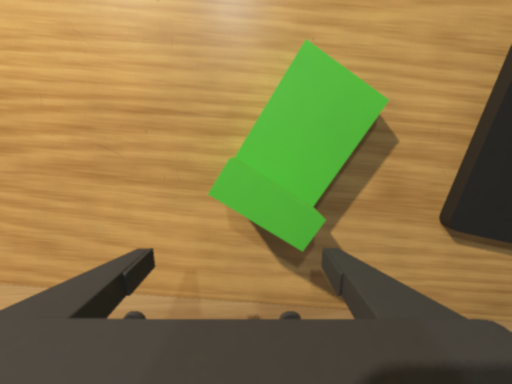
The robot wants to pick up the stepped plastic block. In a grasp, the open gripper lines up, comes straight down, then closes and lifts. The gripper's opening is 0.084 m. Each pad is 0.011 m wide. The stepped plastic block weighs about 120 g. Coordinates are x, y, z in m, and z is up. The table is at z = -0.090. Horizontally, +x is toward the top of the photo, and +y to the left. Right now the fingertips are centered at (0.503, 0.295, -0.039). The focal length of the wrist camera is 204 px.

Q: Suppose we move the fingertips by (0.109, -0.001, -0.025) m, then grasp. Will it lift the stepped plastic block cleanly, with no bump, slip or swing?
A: No
